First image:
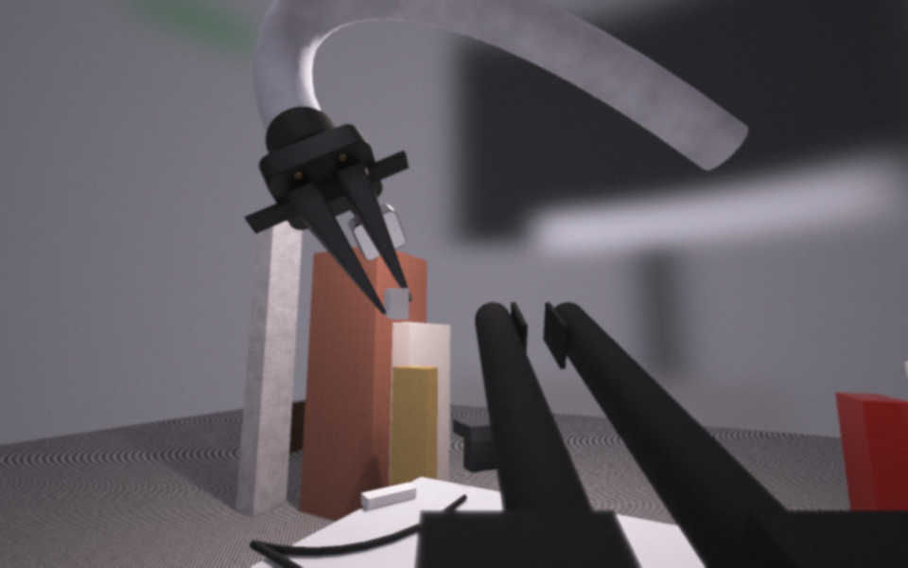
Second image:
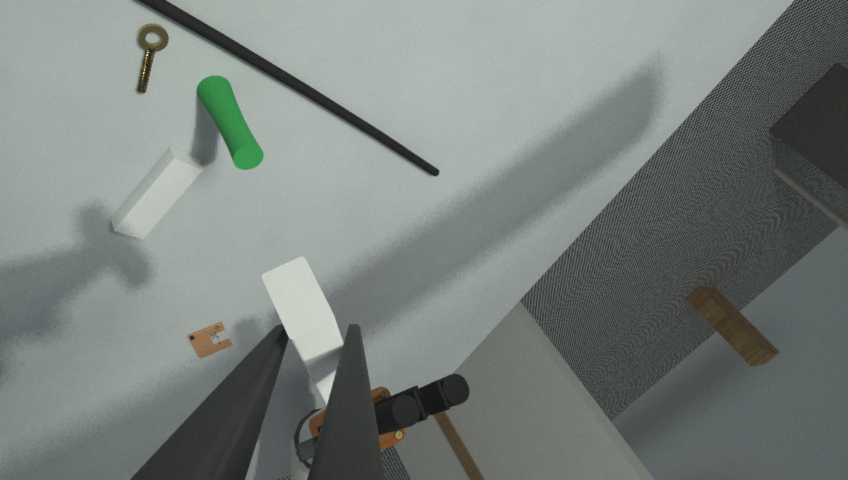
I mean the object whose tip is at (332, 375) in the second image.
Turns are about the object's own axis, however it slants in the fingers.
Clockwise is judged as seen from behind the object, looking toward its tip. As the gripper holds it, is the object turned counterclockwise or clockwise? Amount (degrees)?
29 degrees counterclockwise

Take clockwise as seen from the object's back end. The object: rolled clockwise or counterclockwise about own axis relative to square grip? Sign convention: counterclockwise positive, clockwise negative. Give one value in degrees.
29

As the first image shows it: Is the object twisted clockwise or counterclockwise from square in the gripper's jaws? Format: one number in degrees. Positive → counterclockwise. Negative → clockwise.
-29

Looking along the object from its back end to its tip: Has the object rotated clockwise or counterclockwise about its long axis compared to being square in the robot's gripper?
counterclockwise
